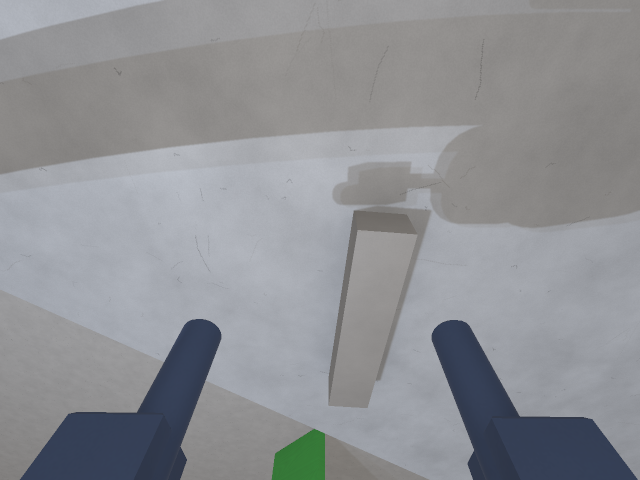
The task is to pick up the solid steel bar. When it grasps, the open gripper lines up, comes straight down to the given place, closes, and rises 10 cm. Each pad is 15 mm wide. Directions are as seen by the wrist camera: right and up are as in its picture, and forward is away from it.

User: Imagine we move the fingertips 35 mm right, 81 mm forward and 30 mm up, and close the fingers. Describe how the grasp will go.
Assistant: It swings in the fingers, since they grip too far from its center of mass.

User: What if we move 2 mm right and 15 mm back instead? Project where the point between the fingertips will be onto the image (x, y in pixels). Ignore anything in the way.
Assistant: (331, 347)

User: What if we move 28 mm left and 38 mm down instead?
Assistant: (249, 432)

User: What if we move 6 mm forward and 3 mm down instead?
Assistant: (325, 334)

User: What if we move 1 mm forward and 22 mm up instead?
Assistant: (325, 270)

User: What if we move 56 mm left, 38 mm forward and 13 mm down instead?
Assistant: (213, 332)

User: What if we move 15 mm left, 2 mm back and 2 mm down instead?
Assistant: (283, 336)

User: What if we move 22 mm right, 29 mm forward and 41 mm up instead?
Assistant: (371, 225)

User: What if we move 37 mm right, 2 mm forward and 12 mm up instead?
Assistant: (422, 298)
